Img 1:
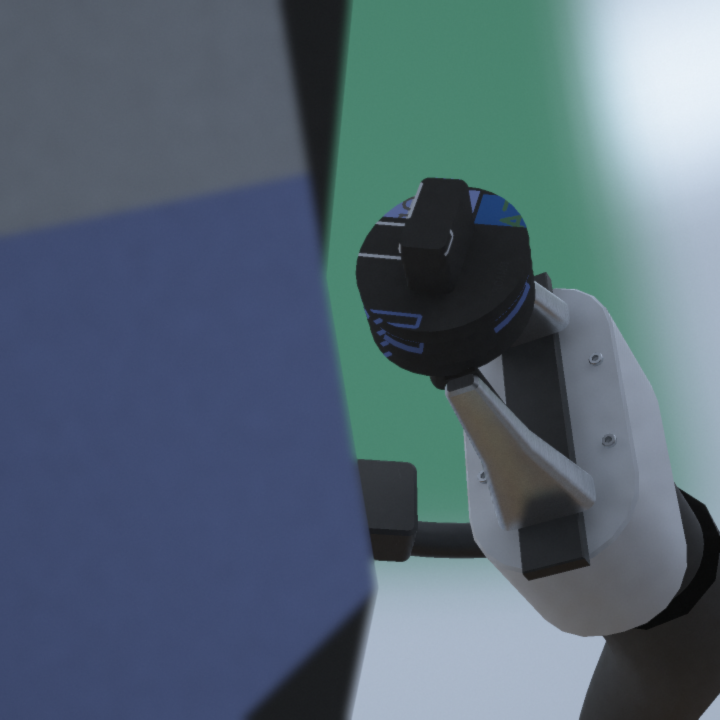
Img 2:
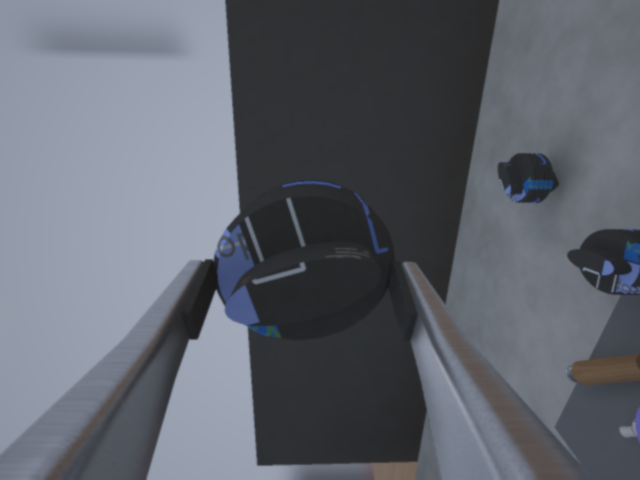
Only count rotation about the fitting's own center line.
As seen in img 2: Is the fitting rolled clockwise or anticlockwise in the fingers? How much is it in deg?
17 degrees anticlockwise

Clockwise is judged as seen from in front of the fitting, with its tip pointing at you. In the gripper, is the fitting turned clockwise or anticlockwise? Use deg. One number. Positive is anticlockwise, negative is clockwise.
-17

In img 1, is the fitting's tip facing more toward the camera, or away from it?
Toward
